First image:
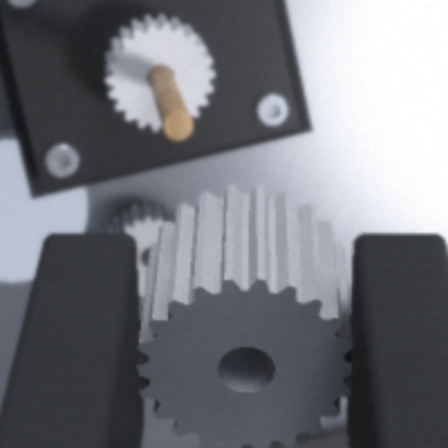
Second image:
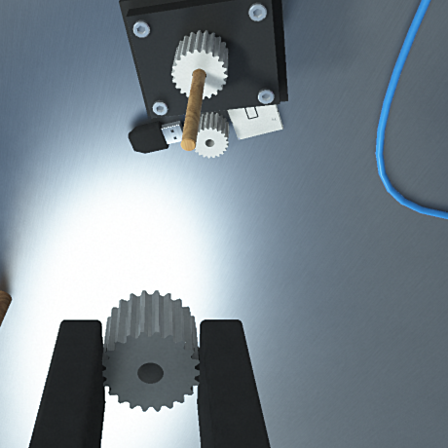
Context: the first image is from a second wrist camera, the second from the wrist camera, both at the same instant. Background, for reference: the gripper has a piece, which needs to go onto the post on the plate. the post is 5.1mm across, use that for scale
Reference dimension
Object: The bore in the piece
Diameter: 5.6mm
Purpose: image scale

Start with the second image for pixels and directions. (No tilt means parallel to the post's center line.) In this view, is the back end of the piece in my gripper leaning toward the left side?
No
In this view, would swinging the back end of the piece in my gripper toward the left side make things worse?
No
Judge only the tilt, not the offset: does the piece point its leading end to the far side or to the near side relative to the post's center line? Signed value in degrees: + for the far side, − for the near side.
+19
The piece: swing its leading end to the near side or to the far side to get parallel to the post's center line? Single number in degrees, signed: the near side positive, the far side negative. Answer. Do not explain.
+19
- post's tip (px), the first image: [177, 126]
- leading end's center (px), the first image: [247, 268]
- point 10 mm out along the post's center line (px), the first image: [182, 139]
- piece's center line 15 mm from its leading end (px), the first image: [246, 360]
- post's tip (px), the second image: [188, 145]
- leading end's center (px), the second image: [151, 328]
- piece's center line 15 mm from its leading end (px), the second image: [150, 369]
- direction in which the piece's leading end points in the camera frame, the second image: [0.00, -0.42, 0.91]
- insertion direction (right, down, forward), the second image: [0.13, -0.67, 0.73]
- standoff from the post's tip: 75 mm
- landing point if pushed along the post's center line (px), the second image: [182, 144]
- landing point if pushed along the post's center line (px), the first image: [190, 126]
